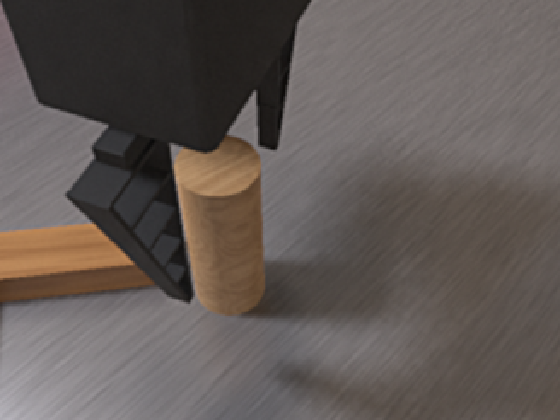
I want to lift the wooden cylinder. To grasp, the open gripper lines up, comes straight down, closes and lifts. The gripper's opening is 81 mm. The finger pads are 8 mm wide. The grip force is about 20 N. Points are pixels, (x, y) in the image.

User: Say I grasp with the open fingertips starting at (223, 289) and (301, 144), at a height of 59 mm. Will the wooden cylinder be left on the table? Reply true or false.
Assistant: true
